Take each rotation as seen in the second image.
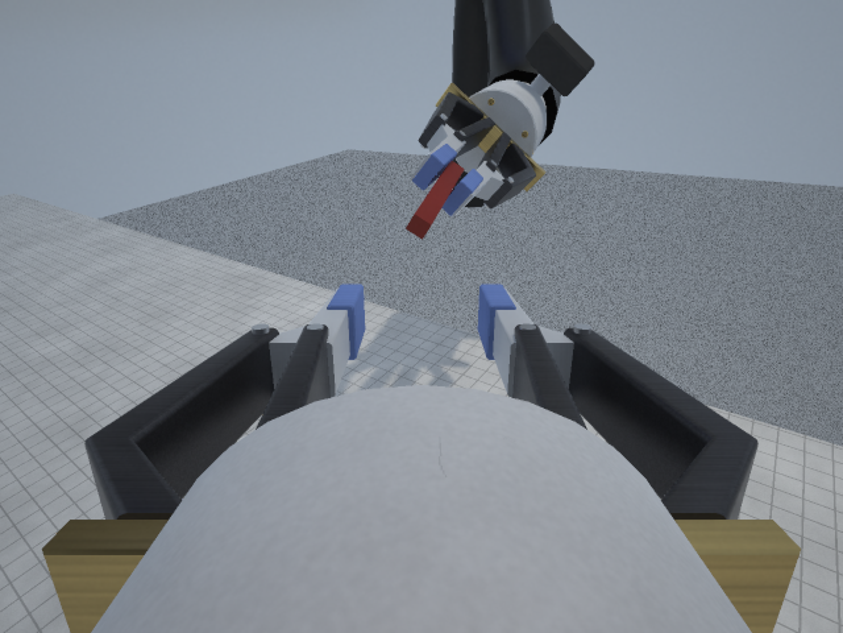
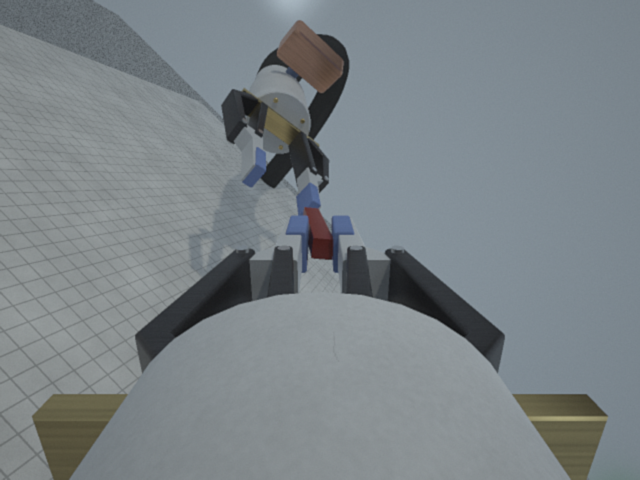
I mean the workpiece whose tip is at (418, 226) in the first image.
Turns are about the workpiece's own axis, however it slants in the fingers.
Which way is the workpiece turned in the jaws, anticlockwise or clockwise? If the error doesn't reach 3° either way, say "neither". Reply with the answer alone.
Clockwise
